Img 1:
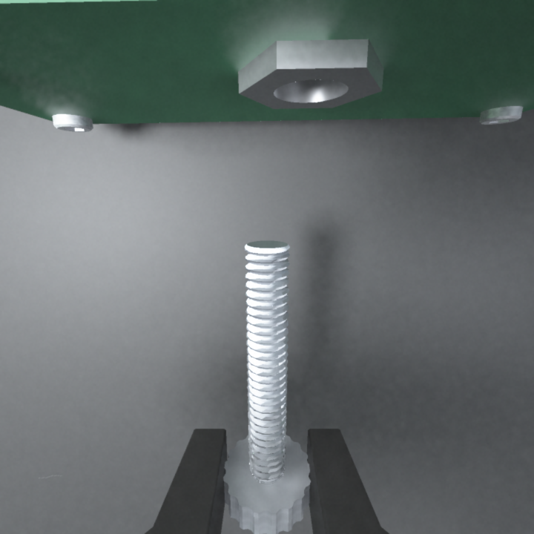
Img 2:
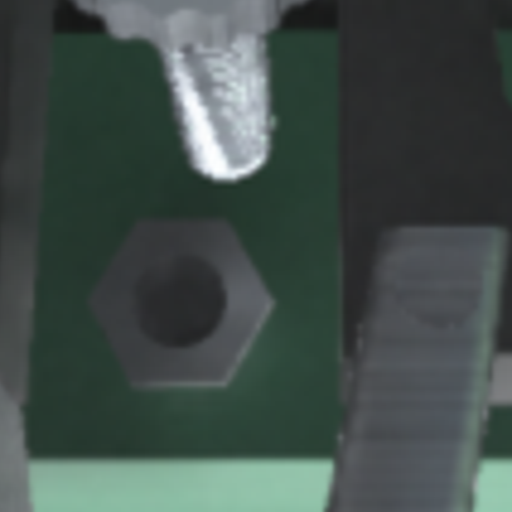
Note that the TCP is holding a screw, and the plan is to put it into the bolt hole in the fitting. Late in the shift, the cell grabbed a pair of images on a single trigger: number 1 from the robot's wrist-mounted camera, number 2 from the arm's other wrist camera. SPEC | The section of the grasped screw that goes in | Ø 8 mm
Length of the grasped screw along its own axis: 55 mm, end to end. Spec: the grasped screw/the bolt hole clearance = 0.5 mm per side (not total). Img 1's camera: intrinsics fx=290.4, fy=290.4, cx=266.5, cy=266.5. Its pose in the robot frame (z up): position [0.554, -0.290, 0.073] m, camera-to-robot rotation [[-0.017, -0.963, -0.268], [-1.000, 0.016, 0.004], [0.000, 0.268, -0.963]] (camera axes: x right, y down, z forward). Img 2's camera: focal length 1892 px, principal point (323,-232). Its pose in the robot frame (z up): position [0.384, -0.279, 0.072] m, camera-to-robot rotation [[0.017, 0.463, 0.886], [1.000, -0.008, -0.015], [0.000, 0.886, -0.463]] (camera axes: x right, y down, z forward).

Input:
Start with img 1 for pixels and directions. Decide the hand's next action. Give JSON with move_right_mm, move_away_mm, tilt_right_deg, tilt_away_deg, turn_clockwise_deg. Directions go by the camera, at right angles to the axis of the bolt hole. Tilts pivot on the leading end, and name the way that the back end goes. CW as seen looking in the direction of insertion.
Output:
{"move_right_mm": 6.1, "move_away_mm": -9.4, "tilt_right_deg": 1, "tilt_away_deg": 0, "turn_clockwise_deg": 0}
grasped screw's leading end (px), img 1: (267,244)
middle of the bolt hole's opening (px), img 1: (310,92)
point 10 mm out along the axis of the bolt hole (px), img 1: (308,178)
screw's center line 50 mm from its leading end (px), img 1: (267,468)
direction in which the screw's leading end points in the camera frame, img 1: [0.00, -0.96, -0.27]
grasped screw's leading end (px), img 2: (227,134)
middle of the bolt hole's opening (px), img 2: (179,300)
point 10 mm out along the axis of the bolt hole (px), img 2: (170,276)
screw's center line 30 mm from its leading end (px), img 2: (208,15)
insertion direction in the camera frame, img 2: [0.02, 0.46, 0.89]
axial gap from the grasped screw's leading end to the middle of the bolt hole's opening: 20.6 mm
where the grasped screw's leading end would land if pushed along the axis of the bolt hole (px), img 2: (240,196)
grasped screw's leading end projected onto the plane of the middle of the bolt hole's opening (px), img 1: (265,112)
